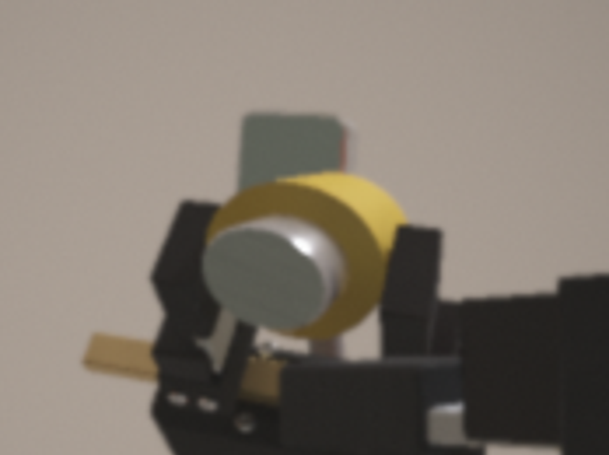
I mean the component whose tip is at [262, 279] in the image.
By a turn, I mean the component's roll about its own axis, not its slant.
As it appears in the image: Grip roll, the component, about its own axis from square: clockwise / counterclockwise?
Clockwise
